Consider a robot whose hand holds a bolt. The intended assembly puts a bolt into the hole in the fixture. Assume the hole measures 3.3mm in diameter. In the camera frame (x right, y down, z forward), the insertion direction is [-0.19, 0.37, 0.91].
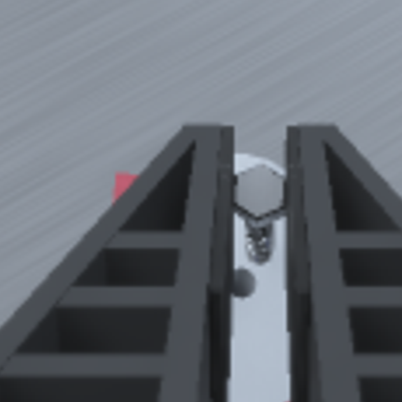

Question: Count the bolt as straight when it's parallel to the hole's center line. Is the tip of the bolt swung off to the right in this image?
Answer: Yes.

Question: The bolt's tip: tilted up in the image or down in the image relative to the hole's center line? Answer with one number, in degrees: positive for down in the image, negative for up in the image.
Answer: -1

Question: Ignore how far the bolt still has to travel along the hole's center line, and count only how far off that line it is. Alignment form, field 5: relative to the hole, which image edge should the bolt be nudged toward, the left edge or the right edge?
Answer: Left edge

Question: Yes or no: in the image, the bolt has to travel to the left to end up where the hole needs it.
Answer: Yes

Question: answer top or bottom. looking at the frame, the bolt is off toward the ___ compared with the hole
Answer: top

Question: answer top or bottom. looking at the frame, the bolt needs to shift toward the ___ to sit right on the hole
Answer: bottom

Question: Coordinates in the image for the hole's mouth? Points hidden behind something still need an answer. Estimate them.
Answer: x=241, y=282

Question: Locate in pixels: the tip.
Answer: x=259, y=251

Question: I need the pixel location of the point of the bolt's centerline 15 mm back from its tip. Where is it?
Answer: x=259, y=215

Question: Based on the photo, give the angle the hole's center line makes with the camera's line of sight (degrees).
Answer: 16

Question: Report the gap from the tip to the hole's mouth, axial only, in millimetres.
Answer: 2.7

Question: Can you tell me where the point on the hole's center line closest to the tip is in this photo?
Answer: x=245, y=277

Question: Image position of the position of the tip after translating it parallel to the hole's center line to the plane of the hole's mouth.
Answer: x=255, y=257

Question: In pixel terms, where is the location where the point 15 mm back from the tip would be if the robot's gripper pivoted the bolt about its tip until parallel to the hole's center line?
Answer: x=288, y=213
